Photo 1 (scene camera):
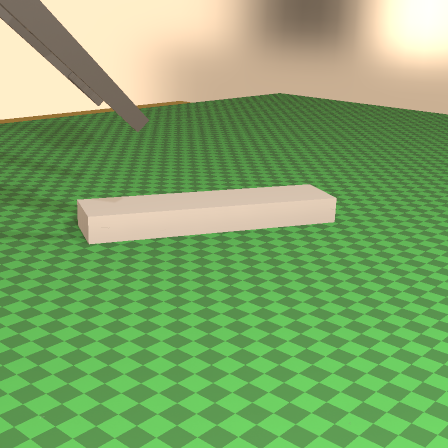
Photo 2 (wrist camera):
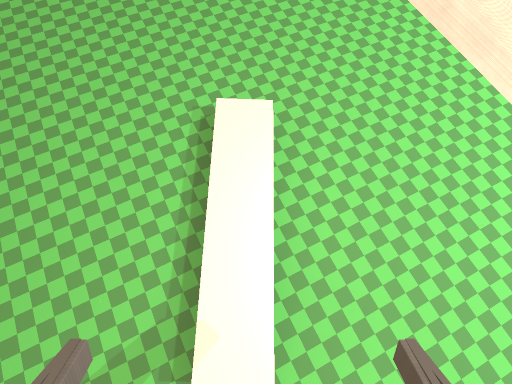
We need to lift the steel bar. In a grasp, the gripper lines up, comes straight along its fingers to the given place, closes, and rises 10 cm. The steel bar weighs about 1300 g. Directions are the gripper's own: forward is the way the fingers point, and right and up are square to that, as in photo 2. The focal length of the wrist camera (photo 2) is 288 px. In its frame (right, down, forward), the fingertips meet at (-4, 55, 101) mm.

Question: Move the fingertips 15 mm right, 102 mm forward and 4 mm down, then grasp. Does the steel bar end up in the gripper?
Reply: Yes
